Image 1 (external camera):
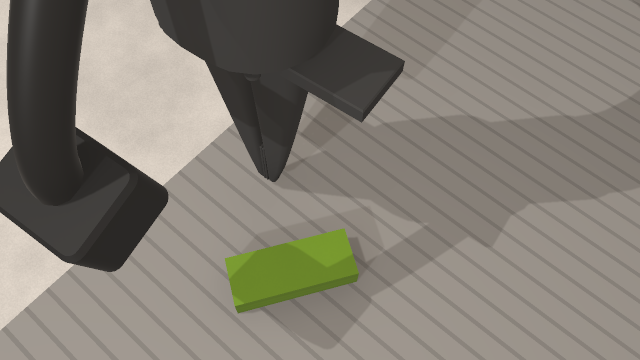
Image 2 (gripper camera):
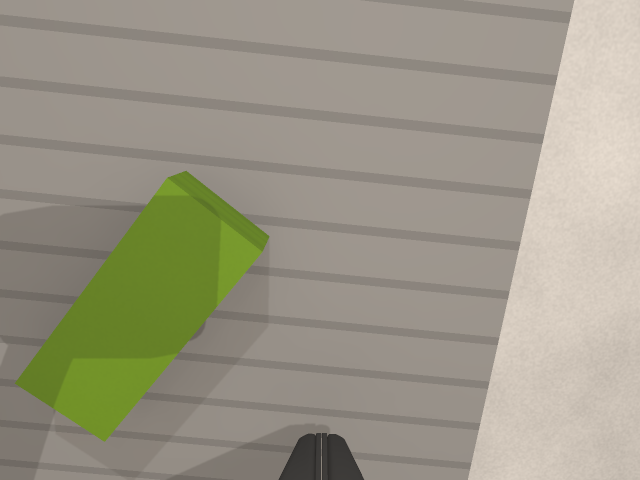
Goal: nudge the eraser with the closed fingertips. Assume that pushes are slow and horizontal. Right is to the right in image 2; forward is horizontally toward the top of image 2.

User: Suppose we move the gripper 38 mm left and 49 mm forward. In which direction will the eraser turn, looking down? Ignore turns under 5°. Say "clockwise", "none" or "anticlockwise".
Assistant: anticlockwise

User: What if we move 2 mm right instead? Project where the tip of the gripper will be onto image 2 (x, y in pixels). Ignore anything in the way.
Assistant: (329, 440)
